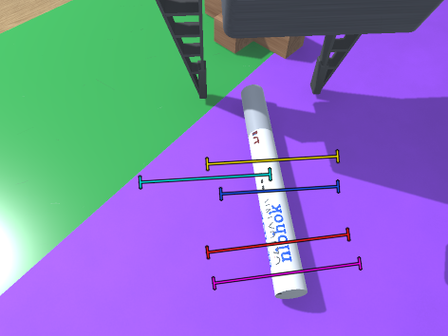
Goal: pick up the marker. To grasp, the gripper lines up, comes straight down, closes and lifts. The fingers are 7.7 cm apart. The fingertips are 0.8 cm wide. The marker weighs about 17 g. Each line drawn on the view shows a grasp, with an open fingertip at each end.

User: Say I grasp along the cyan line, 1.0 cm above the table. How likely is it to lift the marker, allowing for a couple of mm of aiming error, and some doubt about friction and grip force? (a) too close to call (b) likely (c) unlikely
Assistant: c
